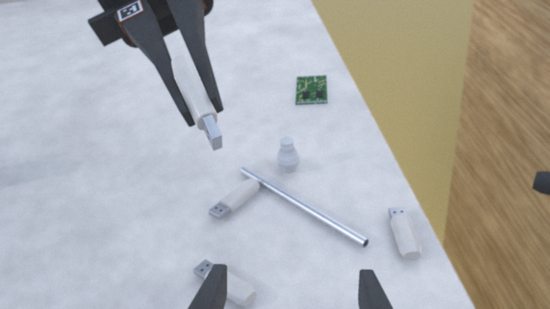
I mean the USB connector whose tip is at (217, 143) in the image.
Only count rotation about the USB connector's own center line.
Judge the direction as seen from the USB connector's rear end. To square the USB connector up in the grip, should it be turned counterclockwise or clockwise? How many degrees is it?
clockwise, 14°
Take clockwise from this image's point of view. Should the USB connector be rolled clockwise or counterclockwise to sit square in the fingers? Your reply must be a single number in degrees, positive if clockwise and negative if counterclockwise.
-14
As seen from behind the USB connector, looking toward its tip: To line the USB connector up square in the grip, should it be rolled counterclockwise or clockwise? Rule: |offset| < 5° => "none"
clockwise
